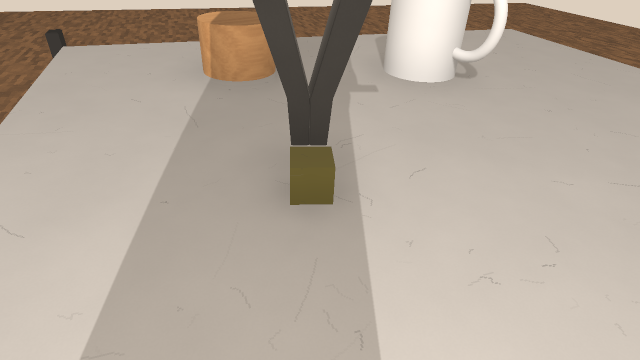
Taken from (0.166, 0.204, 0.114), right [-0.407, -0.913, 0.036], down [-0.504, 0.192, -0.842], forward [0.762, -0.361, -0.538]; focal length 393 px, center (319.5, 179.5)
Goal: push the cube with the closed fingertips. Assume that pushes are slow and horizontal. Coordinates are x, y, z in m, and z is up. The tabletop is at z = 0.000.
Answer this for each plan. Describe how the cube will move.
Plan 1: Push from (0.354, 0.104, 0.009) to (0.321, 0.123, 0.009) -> It slides, and turns clockwise by about 10° (seen from above).
